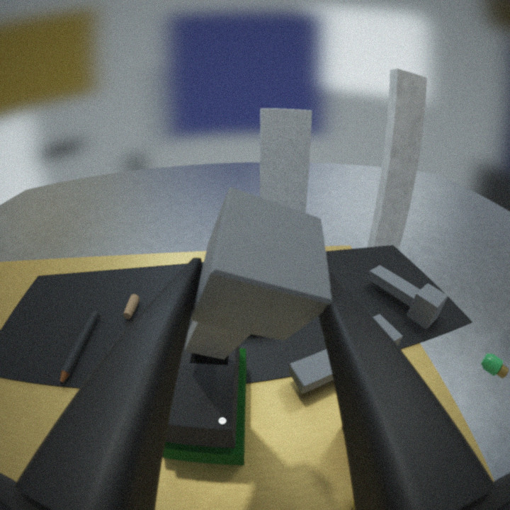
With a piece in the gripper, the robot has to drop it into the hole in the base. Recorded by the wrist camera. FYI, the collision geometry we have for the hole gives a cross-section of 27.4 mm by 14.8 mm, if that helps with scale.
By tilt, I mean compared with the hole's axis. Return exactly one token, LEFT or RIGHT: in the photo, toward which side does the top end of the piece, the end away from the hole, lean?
RIGHT

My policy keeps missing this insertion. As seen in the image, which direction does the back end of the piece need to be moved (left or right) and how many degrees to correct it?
Left, 14 degrees

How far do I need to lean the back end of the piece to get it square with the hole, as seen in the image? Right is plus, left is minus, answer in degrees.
-14°

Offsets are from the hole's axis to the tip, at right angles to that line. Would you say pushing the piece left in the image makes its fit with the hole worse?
Yes

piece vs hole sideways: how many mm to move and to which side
1.3 mm, right

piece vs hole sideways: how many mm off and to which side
1.3 mm, left

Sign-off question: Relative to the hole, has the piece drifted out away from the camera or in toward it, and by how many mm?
In toward the camera, 4.5 mm

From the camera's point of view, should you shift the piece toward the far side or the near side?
The far side

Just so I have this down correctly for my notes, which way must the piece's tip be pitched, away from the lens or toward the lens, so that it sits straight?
Toward

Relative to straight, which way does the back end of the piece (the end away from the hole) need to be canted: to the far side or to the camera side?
Far side

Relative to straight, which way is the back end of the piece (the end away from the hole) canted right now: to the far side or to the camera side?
Camera side
